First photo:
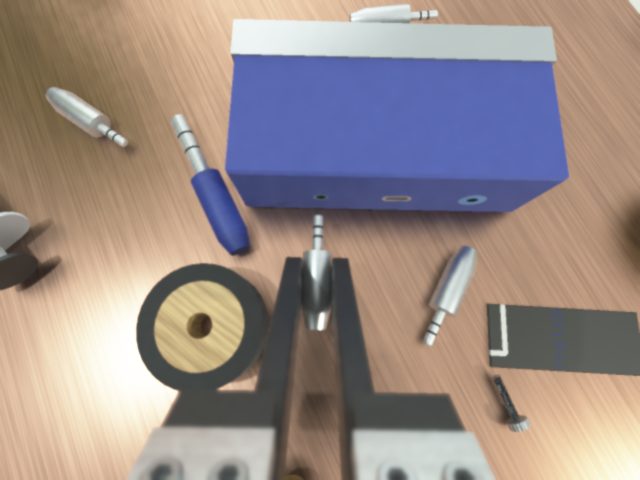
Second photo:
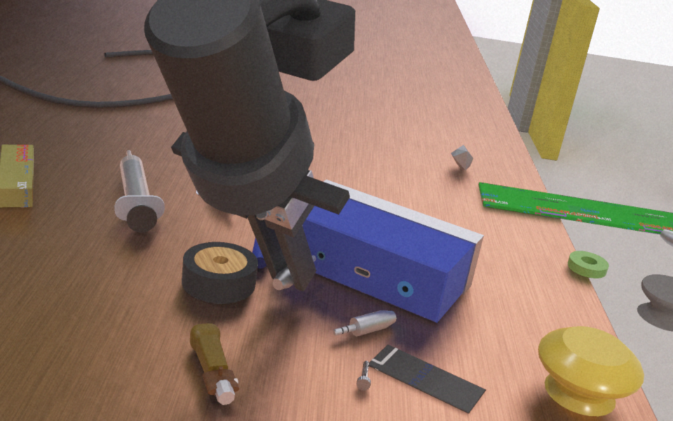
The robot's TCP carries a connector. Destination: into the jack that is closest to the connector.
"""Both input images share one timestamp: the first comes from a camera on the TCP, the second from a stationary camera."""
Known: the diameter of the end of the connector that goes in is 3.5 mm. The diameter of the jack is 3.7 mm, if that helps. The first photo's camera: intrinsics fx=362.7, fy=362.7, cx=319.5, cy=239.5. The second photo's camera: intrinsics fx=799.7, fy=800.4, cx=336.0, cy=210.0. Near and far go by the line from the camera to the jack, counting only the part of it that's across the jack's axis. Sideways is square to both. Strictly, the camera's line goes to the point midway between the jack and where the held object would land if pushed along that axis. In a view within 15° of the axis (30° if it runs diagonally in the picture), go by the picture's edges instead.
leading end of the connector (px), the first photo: [318, 215]
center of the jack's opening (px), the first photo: [320, 197]
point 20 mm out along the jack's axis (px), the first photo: [319, 249]
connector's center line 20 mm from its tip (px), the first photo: [317, 269]
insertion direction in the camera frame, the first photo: [0.02, -0.97, 0.23]
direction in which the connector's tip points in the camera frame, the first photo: [0.02, -0.97, 0.23]
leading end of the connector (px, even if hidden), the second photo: [314, 257]
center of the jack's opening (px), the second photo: [321, 255]
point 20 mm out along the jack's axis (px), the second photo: [304, 268]
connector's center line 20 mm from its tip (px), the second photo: [296, 270]
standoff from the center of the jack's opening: 7.5 mm
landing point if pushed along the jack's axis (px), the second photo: [320, 253]
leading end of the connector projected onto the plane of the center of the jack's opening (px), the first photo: [318, 195]

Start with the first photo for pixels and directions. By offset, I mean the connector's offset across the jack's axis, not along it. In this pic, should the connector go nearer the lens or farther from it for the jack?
Farther

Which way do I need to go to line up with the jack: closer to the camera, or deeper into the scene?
Deeper into the scene.

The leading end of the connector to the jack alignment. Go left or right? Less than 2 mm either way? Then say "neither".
neither

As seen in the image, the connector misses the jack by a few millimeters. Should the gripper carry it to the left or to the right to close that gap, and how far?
To the right, 0.8 mm
